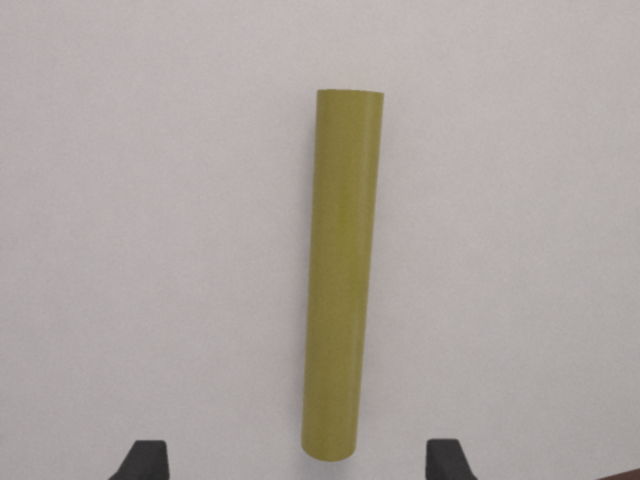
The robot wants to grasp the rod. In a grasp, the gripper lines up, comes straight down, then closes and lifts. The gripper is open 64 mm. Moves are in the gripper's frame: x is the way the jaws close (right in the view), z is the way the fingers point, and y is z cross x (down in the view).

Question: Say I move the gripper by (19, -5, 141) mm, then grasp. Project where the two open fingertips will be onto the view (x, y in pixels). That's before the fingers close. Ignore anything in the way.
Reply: (288, 269) and (406, 268)

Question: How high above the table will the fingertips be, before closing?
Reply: 19 mm

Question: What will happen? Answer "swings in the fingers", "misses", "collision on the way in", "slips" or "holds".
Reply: holds

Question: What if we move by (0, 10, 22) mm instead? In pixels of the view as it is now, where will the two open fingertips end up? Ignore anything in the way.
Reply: (195, 437) and (408, 436)

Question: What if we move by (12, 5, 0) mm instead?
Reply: (217, 476) and (471, 475)
